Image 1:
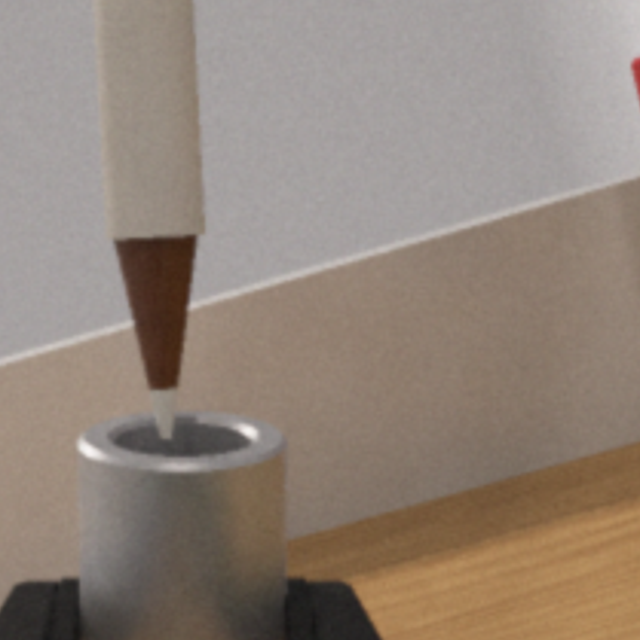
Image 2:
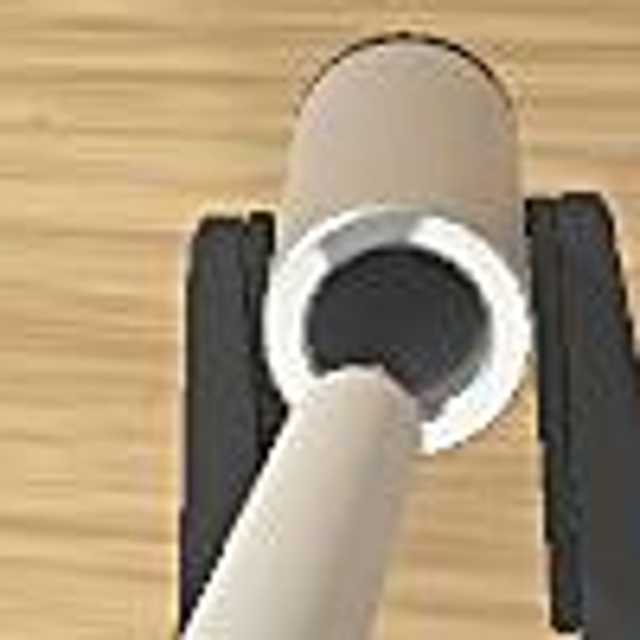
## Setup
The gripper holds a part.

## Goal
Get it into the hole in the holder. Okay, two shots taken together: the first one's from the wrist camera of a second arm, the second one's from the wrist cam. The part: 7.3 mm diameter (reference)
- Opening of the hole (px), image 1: x=182, y=435
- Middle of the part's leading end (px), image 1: x=166, y=438
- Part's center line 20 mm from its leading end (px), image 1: x=152, y=166
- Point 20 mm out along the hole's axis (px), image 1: x=183, y=169
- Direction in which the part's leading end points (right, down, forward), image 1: [0.05, 1.00, 0.04]
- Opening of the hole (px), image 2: x=397, y=334
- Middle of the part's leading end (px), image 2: x=379, y=374
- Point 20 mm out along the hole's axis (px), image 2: x=392, y=467
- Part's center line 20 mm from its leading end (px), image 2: x=347, y=459
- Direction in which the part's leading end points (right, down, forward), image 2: [0.16, -0.14, 0.98]
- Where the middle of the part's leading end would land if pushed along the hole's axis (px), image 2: x=379, y=371
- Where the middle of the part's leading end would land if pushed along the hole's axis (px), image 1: x=166, y=443

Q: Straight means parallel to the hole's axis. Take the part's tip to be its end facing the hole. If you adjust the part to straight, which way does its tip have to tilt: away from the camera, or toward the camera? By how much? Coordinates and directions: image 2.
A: Toward the camera, 8 degrees

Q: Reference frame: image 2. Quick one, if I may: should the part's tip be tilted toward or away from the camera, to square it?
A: Toward

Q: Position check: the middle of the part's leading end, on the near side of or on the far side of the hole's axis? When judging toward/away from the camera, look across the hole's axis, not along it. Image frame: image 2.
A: Far side

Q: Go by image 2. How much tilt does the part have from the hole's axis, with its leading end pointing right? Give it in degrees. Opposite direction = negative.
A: 4

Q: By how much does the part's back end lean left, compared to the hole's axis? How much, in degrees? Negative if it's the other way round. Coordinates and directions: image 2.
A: 4

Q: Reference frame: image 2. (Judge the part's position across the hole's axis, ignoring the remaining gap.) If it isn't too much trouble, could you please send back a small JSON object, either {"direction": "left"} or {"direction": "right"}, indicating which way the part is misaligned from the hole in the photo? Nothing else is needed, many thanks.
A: {"direction": "left"}

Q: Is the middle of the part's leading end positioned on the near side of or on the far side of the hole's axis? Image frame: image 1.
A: Near side

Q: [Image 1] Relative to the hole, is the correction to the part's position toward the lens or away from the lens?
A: Away from the lens
